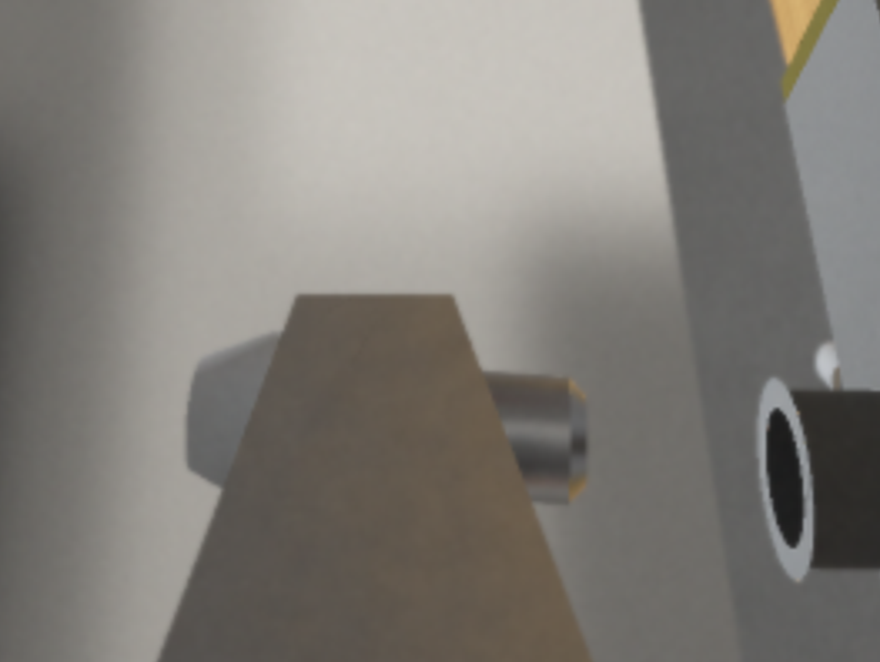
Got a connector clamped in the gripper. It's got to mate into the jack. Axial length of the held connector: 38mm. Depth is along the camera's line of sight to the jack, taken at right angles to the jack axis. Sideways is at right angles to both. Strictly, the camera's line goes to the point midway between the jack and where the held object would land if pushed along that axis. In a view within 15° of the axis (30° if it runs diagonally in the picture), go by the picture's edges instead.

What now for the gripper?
Swing the connector's tail end 3 deg toward the bottom of the picture and 4 deg toward the viewer, pivoting on its tip. Move the connector 2.9 mm toward the bottom of the picture and 1.4 mm toward the viewer. Then slide it straight in.
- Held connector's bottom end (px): [585, 440]
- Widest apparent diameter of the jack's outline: 141 px
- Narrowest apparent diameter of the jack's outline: 35 px
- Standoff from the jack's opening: 18.5 mm
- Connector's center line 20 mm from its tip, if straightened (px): [378, 438]
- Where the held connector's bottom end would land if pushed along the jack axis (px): [776, 443]
